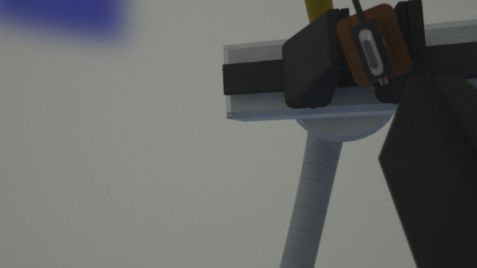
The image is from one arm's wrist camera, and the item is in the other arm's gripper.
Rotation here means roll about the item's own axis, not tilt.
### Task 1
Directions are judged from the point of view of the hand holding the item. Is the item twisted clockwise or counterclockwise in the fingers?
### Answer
clockwise
